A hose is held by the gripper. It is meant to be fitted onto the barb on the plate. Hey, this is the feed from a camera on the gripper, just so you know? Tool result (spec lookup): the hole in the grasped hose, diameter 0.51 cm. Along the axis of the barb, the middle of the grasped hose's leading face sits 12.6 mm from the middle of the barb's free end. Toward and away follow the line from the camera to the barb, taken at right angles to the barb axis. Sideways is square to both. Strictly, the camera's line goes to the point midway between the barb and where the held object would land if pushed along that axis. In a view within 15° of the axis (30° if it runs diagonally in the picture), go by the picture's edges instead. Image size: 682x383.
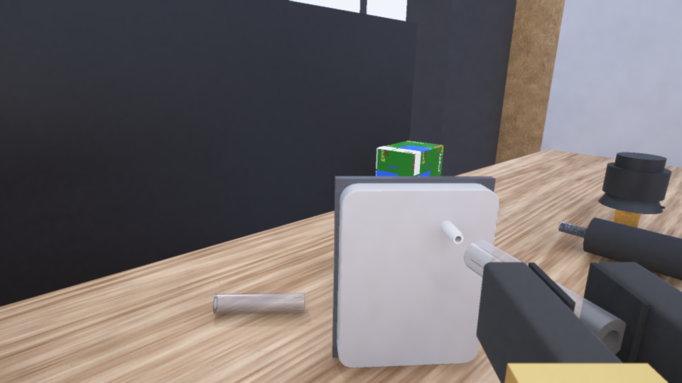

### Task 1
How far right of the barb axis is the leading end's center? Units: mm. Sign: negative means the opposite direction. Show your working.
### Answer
Leading end at [476, 254], barb at [458, 239]
Gap along the axis ≈ 12.6 mm
Pushed straight on, it lands at [462, 238]
Its miss has a component of 3.0 px right
Scale that way ≈ 2.86 px/mm
Offset = 3.0 / 2.86 = 1.0 mm
So: 1.0
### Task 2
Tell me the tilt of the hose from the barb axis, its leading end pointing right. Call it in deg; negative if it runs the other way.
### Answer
-10
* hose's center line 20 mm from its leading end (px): [522, 283]
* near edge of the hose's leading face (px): [468, 244]
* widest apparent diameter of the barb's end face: 11 px
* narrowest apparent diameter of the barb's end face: 9 px
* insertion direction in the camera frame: [-0.08, -0.28, 0.96]
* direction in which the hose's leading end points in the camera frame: [-0.32, -0.27, 0.91]
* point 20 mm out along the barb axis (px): [482, 264]
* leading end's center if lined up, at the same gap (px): [472, 254]
